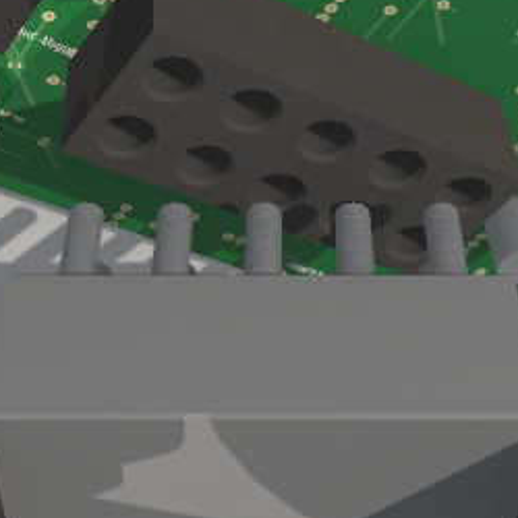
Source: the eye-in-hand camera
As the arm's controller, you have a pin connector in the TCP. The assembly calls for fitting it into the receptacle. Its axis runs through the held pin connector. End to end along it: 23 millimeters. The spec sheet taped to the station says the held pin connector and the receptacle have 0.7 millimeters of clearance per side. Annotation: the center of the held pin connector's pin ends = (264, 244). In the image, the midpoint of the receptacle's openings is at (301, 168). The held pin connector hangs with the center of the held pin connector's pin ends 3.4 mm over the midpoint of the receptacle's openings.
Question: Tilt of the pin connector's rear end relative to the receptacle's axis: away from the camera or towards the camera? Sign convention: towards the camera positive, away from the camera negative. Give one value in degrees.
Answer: 3
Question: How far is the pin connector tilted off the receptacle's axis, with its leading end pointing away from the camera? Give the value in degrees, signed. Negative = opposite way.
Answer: 3
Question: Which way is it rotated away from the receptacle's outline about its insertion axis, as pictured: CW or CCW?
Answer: CCW
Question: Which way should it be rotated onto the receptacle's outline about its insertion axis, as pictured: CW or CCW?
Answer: CW
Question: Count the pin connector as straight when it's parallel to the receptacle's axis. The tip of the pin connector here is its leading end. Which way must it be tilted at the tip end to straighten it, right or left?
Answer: left
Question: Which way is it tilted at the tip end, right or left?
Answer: right
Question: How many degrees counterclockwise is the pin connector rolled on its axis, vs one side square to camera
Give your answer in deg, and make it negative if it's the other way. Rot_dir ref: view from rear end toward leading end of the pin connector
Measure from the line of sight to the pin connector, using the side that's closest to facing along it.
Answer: 1
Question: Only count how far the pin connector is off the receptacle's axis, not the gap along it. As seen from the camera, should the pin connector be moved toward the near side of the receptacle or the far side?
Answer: near
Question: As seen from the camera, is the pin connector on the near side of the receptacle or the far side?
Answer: far
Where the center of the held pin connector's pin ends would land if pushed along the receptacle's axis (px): (261, 215)
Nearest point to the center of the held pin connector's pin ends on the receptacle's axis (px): (305, 196)
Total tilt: 5°
